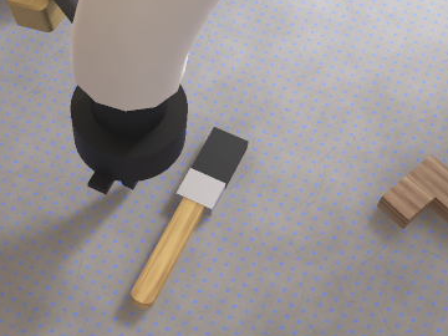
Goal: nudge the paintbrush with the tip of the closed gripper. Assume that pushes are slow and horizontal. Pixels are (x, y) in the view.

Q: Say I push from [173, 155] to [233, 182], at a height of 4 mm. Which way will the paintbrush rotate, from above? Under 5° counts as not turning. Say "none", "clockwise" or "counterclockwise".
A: clockwise
